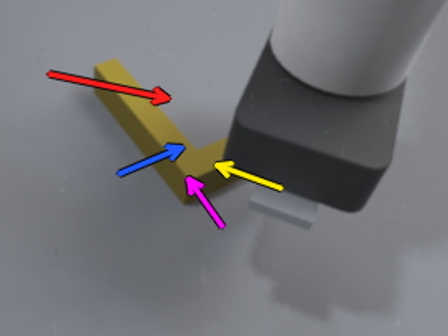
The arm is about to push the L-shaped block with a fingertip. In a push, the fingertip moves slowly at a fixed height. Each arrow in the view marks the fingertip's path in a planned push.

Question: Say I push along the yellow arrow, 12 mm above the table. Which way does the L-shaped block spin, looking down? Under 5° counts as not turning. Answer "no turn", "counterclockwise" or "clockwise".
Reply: no turn
